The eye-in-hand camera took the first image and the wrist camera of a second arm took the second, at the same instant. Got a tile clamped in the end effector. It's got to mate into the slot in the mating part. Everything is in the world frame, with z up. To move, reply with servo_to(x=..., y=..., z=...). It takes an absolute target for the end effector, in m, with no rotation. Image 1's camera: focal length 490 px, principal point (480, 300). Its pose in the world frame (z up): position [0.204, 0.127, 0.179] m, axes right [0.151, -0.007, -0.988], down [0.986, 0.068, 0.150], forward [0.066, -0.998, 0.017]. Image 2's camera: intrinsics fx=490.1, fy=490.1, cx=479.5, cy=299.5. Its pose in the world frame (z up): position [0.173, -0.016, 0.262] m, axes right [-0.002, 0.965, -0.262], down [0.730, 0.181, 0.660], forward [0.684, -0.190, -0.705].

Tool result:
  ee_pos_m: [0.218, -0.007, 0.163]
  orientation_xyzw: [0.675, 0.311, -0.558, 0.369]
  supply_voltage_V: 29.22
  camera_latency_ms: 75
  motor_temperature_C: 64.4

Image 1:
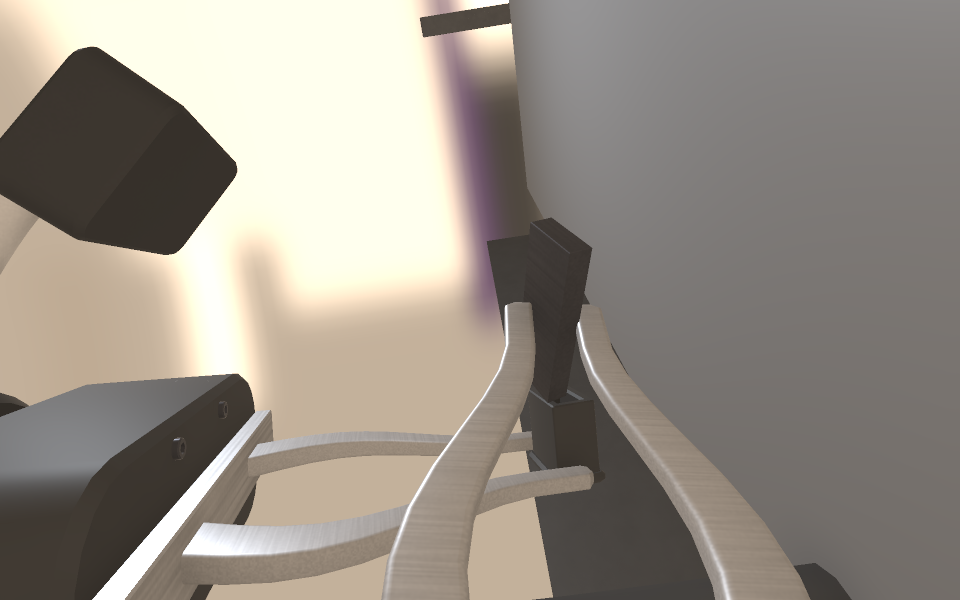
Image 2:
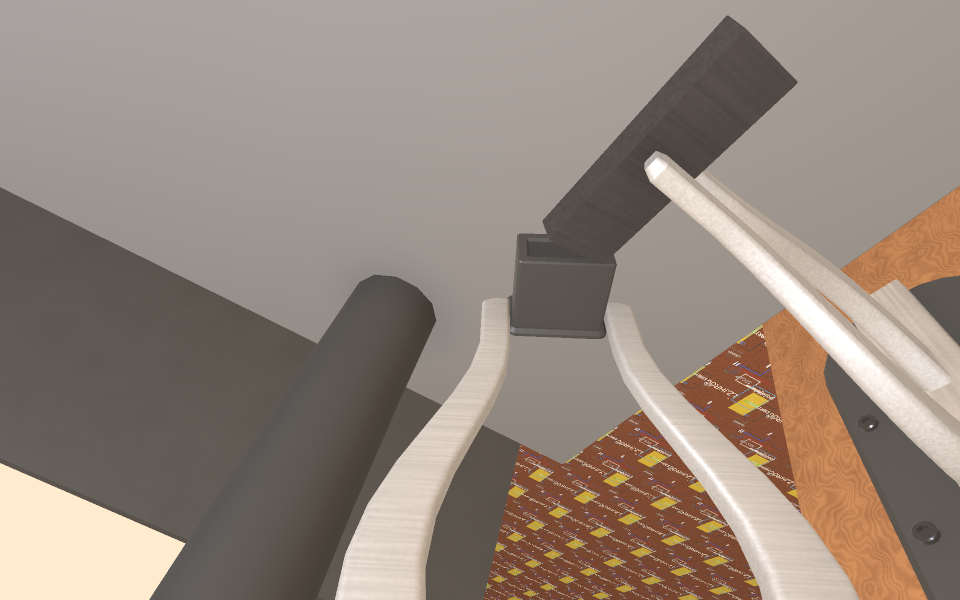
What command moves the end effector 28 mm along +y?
servo_to(x=0.218, y=0.021, z=0.163)
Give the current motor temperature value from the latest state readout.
64.4 C
